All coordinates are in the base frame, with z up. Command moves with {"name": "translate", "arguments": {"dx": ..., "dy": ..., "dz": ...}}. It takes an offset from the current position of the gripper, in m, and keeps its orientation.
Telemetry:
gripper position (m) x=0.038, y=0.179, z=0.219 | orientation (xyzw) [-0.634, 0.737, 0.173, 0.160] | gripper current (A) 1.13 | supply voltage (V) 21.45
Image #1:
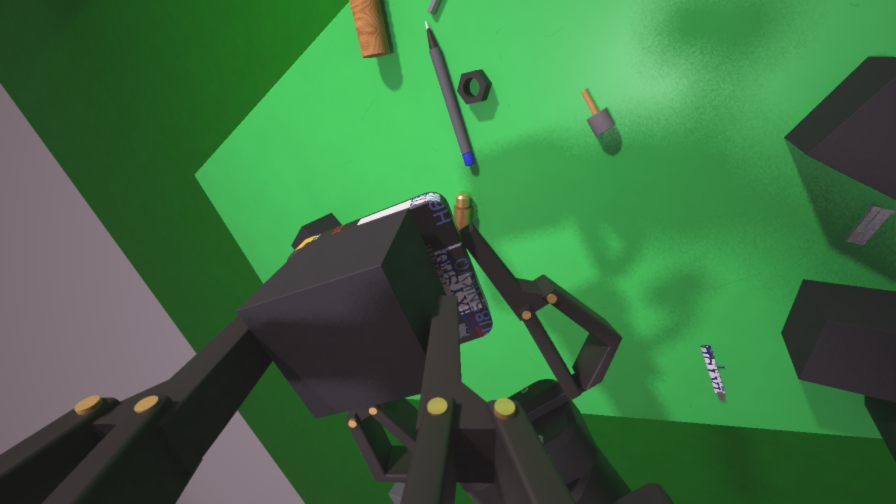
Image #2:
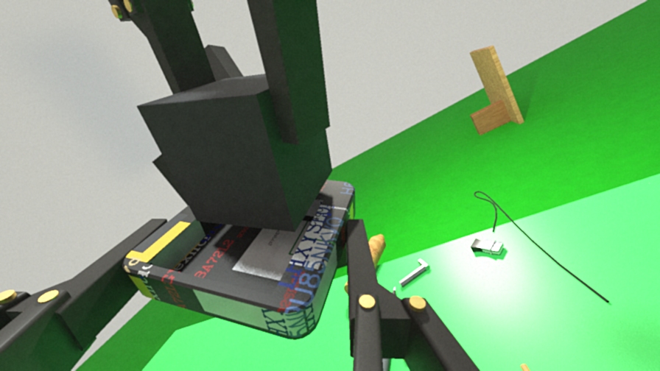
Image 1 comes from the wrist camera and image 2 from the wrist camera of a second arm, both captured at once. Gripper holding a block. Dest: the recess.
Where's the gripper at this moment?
x=0.038, y=0.179, z=0.219
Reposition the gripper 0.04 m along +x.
{"name": "translate", "arguments": {"dx": 0.040, "dy": 0.000, "dz": 0.000}}
